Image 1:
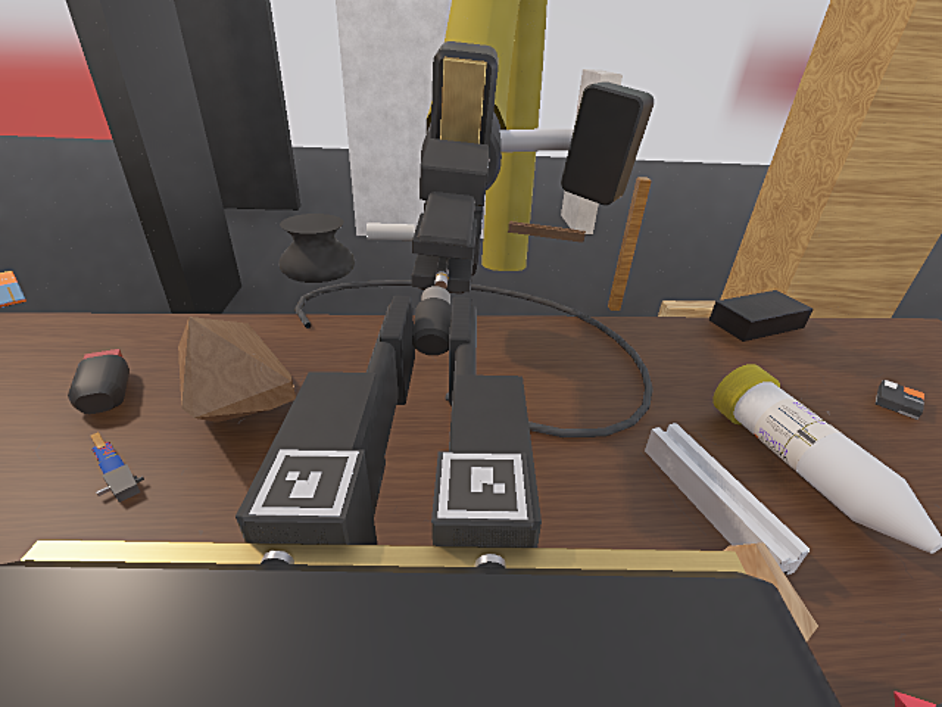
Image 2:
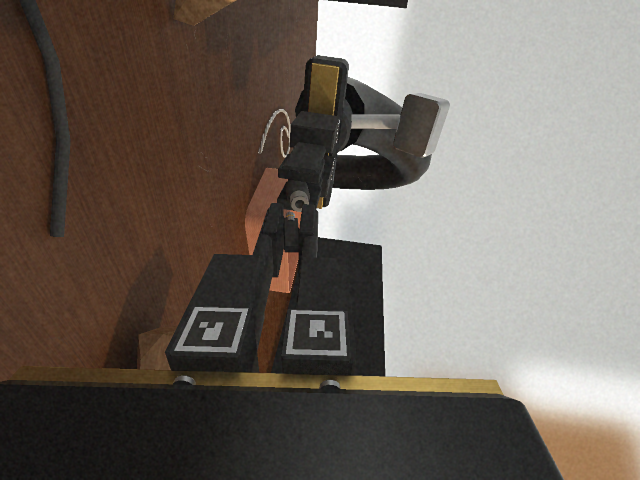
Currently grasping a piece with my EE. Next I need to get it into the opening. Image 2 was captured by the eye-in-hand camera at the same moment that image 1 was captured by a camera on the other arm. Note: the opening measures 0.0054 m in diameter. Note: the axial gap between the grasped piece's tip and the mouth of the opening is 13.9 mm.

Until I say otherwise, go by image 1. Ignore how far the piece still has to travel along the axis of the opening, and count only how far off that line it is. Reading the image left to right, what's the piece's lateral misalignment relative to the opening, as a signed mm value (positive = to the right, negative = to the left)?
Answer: +1 mm
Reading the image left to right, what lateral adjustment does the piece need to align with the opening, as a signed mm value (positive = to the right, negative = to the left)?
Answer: -1 mm
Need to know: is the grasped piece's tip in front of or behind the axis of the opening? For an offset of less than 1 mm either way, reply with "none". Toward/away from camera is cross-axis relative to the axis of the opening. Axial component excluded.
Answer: behind
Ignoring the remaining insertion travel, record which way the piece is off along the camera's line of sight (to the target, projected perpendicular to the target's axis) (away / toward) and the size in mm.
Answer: Away, 6 mm
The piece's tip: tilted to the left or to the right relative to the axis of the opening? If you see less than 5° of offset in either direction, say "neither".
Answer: neither
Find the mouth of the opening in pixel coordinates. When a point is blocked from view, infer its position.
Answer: [436, 296]
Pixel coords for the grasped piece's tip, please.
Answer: [440, 285]
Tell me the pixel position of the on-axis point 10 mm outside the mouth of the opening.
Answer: [438, 278]
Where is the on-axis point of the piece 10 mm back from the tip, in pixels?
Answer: [442, 269]
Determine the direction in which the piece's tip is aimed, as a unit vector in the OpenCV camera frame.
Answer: [-0.02, 0.73, -0.68]
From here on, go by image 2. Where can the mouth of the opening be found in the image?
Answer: [299, 204]
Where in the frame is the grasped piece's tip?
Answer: [290, 215]
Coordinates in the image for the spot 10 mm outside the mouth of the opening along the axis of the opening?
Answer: [301, 213]
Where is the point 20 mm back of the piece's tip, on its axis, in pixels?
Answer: [291, 236]
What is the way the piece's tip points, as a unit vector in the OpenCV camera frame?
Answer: [-0.12, -0.56, 0.82]
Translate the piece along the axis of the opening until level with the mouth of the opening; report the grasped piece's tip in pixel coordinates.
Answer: [288, 202]
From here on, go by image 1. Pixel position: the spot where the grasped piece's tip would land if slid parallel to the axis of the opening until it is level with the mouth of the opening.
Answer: [438, 309]
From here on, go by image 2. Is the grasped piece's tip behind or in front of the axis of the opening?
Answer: in front
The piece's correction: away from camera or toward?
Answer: Away from the camera.
